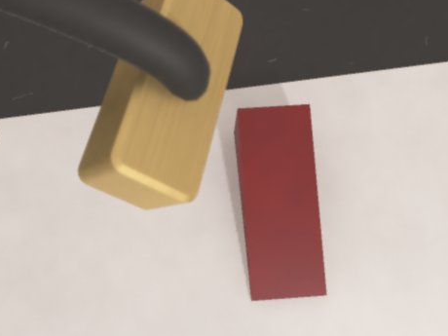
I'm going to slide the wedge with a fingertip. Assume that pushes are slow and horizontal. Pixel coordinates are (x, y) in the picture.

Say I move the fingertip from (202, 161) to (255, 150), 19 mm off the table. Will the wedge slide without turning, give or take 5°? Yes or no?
No
